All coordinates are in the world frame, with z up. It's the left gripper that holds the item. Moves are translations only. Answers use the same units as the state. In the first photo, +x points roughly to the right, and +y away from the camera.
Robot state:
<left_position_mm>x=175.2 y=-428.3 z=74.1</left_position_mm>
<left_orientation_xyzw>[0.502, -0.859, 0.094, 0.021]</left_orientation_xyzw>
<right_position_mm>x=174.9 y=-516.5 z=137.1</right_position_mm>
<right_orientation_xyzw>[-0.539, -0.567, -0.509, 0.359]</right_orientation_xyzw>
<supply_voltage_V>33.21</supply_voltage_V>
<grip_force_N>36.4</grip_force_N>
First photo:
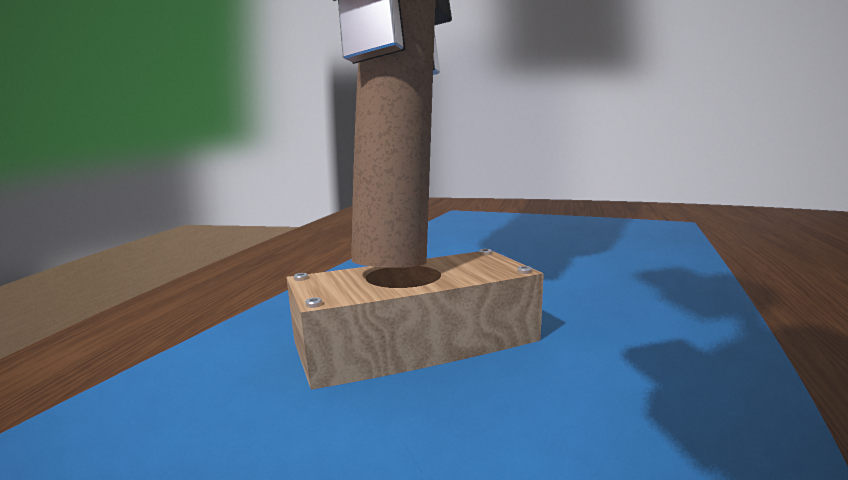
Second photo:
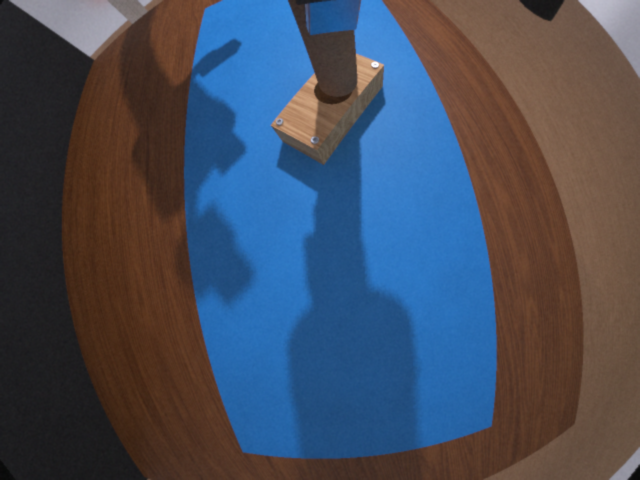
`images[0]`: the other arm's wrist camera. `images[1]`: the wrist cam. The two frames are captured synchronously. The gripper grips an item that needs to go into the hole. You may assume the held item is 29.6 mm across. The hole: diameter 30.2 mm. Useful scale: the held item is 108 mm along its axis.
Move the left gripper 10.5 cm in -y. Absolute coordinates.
x=175.2 y=-533.3 z=74.1
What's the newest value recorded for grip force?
36.4 N
